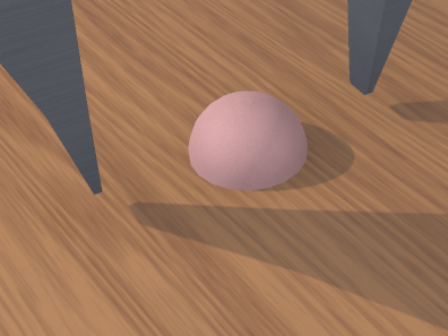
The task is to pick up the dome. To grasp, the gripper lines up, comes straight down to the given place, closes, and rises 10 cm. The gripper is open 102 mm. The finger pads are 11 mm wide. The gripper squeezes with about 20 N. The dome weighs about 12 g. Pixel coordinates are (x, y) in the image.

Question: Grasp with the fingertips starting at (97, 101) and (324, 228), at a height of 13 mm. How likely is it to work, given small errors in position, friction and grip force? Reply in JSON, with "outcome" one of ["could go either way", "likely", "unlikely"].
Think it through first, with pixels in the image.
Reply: Way in: clear.
Between the pads: nothing. They close 2 mm to the side of it.
Answer: {"outcome": "unlikely"}
